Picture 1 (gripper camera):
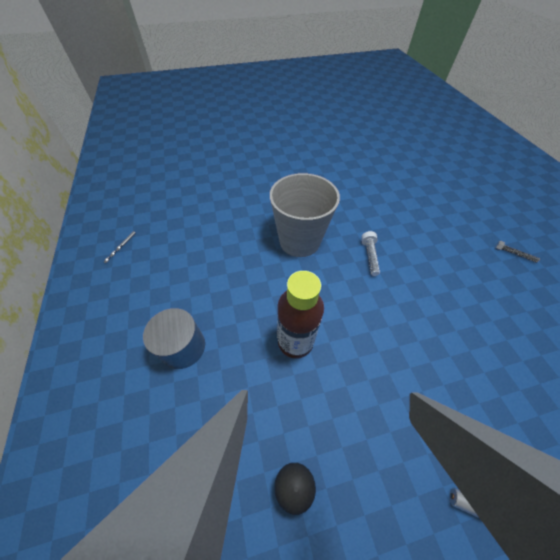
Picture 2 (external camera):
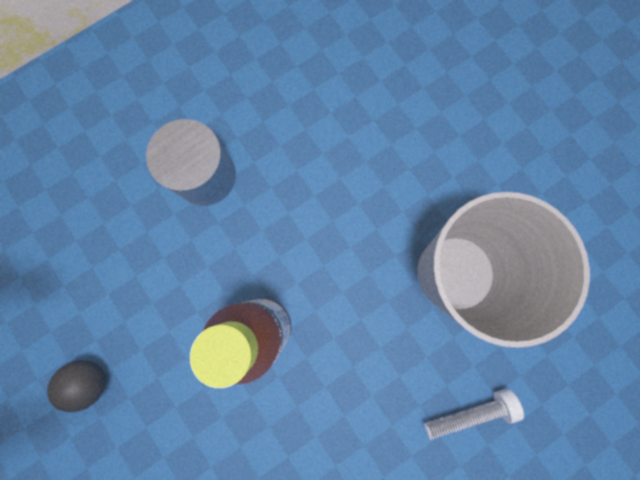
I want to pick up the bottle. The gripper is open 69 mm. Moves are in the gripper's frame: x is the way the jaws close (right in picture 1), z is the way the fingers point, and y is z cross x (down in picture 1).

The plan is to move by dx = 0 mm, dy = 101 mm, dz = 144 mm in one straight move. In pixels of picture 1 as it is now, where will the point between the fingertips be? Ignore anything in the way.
(300, 434)

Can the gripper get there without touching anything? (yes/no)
yes
